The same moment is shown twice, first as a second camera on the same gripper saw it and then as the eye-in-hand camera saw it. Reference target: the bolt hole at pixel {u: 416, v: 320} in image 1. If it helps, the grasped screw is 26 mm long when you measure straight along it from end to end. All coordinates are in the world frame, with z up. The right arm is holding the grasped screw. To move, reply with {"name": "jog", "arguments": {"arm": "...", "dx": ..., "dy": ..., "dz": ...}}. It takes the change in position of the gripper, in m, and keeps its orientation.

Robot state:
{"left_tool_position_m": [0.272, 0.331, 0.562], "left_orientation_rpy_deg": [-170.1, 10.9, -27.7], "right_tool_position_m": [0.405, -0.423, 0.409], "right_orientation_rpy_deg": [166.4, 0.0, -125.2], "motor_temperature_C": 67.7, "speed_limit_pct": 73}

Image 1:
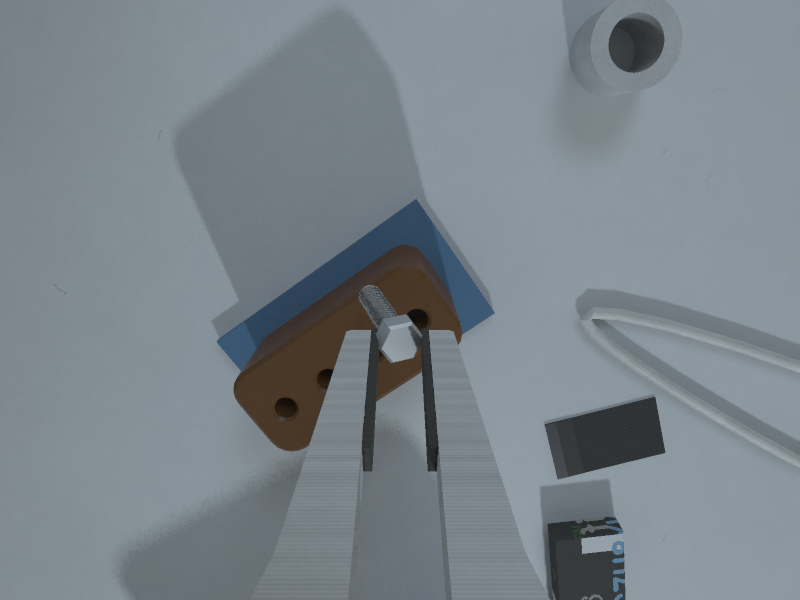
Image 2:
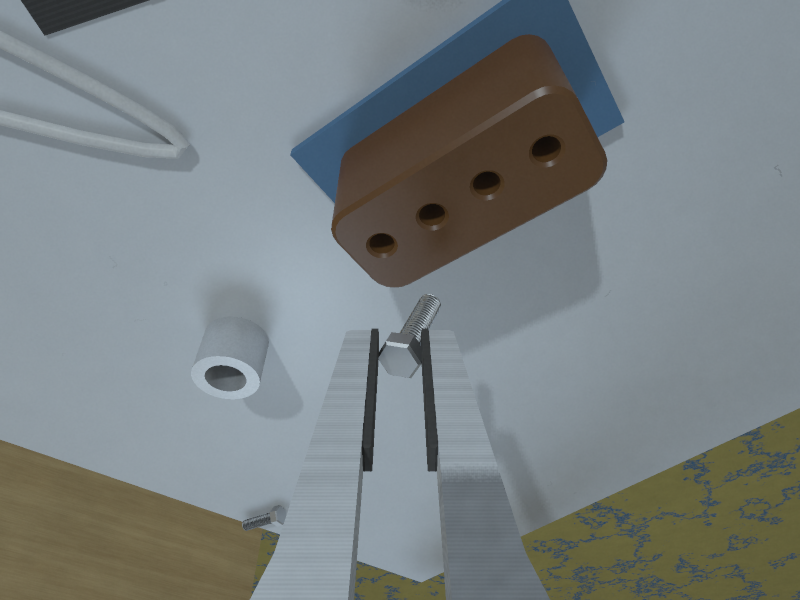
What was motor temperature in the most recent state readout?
67.7 C
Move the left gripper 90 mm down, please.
{"name": "jog", "arguments": {"arm": "left", "dx": 0.000, "dy": 0.000, "dz": -0.090}}
